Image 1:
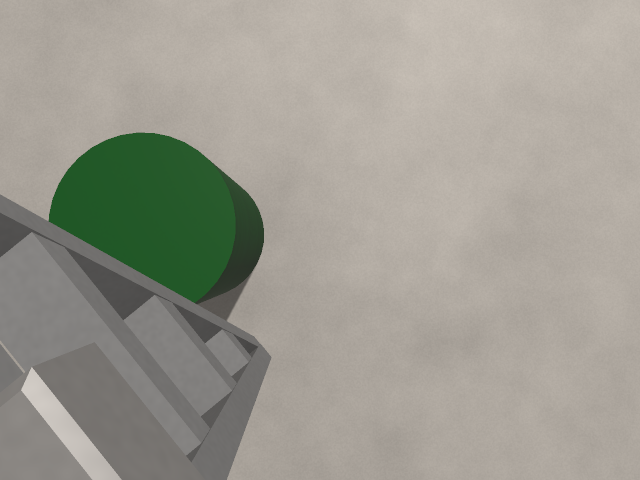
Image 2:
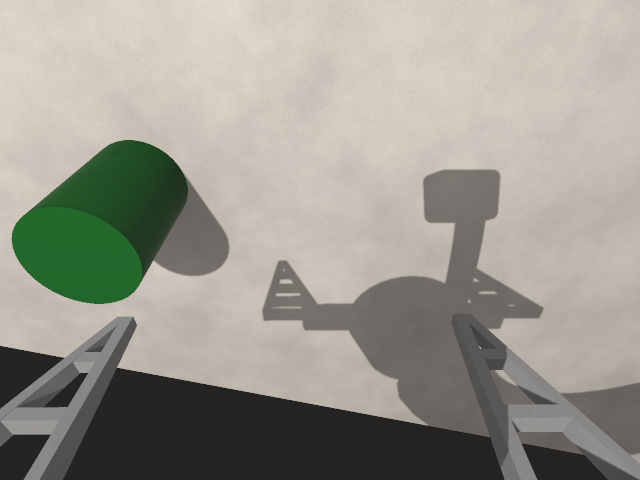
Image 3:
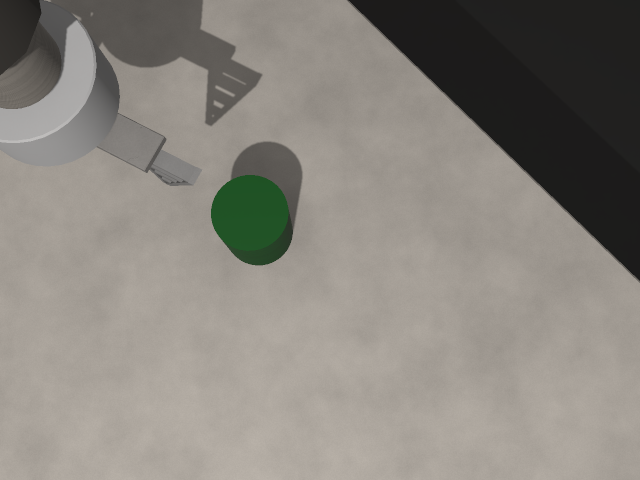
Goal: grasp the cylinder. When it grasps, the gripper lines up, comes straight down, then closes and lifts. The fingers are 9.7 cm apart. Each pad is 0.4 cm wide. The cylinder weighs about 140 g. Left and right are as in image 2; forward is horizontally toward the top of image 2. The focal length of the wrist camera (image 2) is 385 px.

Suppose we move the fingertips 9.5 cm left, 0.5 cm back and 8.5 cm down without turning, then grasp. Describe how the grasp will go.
It's held firmly, and lifts cleanly.

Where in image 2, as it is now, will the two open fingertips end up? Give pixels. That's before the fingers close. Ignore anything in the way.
(14, 199) and (208, 196)
